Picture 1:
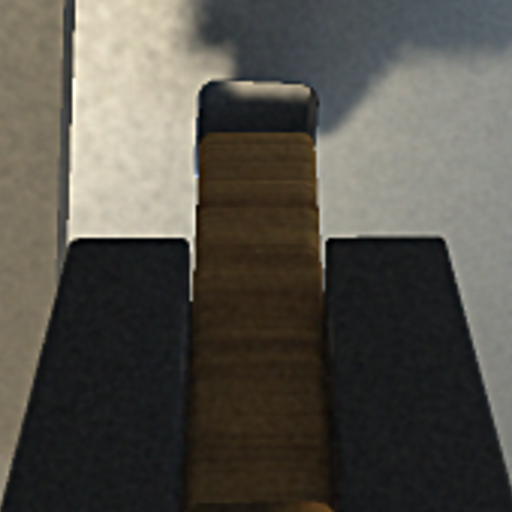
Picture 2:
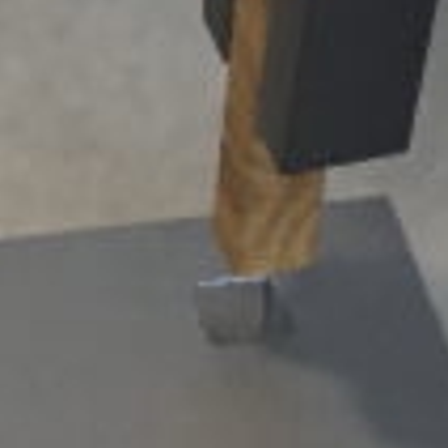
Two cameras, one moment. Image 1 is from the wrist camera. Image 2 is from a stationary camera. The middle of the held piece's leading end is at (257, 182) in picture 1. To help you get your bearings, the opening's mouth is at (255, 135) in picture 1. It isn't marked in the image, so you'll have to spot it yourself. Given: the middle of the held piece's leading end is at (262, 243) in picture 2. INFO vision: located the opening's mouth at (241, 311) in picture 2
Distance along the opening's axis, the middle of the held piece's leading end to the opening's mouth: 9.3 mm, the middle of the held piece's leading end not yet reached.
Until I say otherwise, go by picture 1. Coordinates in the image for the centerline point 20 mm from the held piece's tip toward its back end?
(257, 343)

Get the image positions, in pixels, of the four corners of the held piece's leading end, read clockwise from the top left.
(198, 132), (315, 131), (314, 231), (200, 231)

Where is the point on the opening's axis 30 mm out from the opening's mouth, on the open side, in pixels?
(256, 349)

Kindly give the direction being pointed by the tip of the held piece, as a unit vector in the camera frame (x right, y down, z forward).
[-0.01, -0.39, 0.92]

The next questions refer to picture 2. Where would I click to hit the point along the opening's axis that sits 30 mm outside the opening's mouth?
(282, 85)

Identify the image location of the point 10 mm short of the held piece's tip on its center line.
(271, 169)

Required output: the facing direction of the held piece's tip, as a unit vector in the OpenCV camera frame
[0.06, 0.62, 0.79]

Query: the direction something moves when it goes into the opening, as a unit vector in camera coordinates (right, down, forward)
[0.01, 0.62, 0.78]

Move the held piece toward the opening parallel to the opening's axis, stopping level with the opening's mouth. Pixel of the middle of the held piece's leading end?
(250, 310)

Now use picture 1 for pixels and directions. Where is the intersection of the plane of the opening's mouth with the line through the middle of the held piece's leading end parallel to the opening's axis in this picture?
(257, 125)

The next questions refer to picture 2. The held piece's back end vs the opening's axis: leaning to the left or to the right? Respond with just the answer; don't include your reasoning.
left

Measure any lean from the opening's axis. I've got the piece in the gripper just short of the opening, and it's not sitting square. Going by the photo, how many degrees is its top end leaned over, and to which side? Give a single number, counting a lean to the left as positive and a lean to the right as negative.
3°

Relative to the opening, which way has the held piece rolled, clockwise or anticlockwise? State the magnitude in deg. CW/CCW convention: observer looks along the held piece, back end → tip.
4° anticlockwise

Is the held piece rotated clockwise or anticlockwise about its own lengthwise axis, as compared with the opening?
anticlockwise
